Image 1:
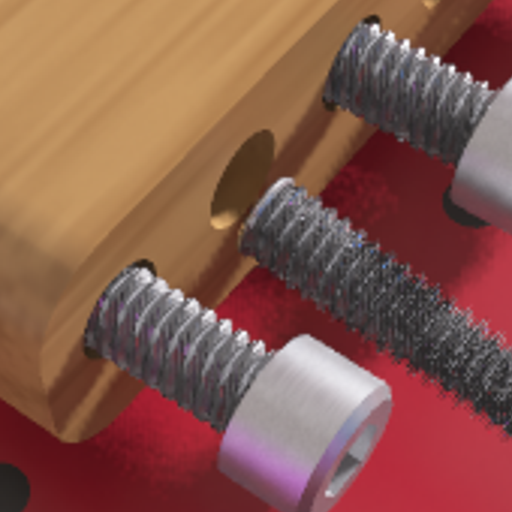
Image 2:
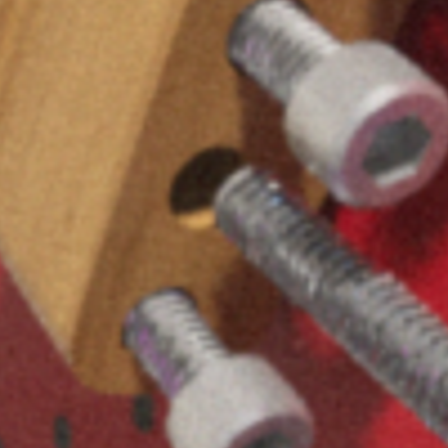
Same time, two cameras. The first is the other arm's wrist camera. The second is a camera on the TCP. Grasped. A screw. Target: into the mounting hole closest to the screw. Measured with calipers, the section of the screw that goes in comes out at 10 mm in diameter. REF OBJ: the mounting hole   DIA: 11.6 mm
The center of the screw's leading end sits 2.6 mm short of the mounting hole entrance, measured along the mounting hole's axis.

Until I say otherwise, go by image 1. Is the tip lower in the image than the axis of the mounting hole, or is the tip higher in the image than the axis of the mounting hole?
lower
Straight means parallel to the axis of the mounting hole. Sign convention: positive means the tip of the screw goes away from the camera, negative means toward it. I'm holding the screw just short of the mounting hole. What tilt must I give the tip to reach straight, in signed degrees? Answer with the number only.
6
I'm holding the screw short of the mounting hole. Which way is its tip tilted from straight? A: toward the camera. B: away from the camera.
A
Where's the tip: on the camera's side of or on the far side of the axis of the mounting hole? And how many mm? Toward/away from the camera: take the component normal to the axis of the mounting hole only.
3 mm to the far side
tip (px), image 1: (262, 213)
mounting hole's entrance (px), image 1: (243, 179)
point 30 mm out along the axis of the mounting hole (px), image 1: (485, 323)
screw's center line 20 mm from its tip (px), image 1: (411, 321)
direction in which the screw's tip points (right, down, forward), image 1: [-0.79, -0.60, 0.15]
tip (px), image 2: (243, 198)
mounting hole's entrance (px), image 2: (210, 186)
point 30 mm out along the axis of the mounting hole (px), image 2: (334, 324)
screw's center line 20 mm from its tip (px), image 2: (341, 288)
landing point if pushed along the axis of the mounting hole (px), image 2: (233, 187)
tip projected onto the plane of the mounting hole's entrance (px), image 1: (242, 201)
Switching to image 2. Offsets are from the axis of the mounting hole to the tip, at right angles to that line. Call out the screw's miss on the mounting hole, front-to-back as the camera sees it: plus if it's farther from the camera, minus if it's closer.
+3 mm
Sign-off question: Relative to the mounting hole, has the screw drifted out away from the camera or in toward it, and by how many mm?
Out away from the camera, 3 mm
